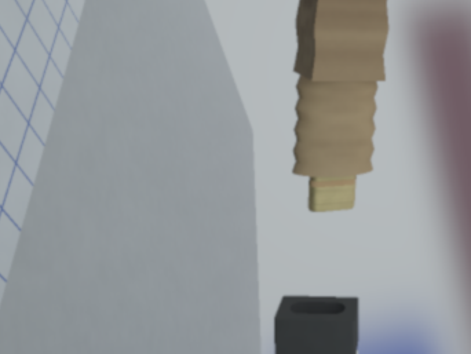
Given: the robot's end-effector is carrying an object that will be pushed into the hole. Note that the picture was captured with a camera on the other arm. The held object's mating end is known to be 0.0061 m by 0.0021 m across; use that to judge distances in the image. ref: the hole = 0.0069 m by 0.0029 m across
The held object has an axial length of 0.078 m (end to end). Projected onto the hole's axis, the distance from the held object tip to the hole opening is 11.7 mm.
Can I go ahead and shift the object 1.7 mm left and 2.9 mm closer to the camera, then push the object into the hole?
No. Swing the object's rear end 3° left, pivoting on its tip. Turn it 26° clockwise, as seen from its rear end. Then make that move, and slide it straight in.
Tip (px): x=331, y=208
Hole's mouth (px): x=317, y=307
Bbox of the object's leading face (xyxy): [307, 204, 354, 212]
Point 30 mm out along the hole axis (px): x=317, y=68
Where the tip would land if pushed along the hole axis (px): x=331, y=295
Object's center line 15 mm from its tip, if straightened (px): x=331, y=91
